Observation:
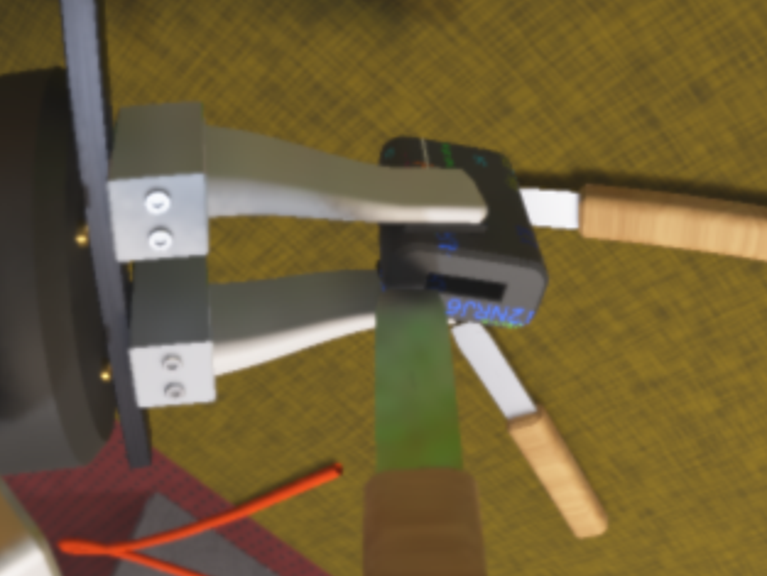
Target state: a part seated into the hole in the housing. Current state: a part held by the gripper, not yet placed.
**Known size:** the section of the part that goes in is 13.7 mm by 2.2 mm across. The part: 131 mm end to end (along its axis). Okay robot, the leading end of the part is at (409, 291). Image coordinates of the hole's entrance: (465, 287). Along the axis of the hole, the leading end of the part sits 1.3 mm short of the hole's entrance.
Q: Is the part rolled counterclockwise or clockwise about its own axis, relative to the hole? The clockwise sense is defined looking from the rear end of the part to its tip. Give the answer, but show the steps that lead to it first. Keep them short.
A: Across its tip, its midline runs from (381, 292) to (437, 291)
Matched to the hole, that would run from (381, 287) to (436, 295)
So it's rolled about 12° counterclockwise
Final answer: counterclockwise
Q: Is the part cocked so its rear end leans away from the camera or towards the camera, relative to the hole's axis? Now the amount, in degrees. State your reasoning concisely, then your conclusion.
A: If it were straight, the part would be seen about 38° from end-on
It's seen about 36° from end-on
Its rear end leans 38 - 36 = 2° towards the camera, so its tip points away from the camera
Final answer: 2° towards
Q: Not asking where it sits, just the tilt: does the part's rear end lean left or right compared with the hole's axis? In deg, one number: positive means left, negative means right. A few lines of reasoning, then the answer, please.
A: Tip at (409, 291)
50 mm back along its center line: (420, 483)
If it were straight, that would be at (427, 487)
The difference has a component of 6.9 px left
At about 6.4 px/mm, that's 6.9 / 6.4 = 1.1 mm
Its rear end leans asin(1.1 / 50) = 1° that way, so its tip points right
Final answer: +1
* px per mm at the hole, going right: 5.0
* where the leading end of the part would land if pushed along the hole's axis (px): (408, 287)
